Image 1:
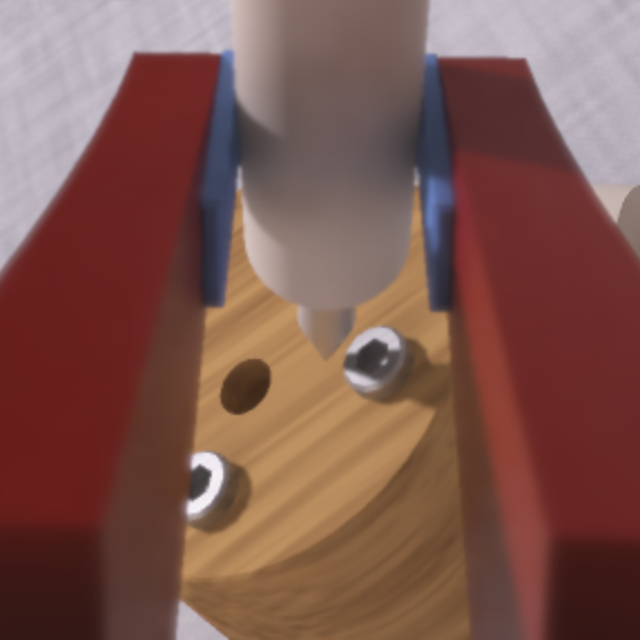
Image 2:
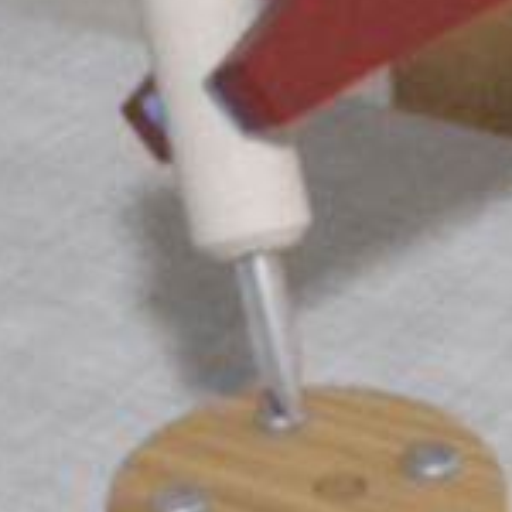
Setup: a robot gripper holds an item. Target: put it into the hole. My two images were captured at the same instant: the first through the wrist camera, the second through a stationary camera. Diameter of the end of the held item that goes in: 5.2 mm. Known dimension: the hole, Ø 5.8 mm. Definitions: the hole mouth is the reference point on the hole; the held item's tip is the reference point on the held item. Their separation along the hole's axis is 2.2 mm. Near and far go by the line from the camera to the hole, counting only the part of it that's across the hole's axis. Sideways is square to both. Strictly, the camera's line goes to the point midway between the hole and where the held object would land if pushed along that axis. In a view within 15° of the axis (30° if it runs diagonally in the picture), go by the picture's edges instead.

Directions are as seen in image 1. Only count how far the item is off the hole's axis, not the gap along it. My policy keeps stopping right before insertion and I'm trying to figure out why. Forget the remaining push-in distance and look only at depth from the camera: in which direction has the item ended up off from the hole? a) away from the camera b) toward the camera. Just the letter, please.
b
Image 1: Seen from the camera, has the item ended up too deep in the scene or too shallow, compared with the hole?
Too shallow
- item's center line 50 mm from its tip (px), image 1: [329, 31]
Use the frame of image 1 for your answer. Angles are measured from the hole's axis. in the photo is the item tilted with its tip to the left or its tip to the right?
left
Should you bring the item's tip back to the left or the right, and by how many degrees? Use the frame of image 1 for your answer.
The right, 18°
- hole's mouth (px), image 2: [340, 486]
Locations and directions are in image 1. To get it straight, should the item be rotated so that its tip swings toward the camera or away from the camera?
Toward the camera
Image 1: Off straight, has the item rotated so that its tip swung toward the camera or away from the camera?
Away from the camera
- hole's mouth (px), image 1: [245, 386]
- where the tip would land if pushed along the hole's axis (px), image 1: [337, 369]
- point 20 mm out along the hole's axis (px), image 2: [334, 331]
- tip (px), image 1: [326, 357]
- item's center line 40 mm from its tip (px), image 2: [217, 79]
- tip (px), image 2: [295, 426]
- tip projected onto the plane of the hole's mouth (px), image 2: [296, 442]
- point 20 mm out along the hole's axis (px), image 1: [129, 273]
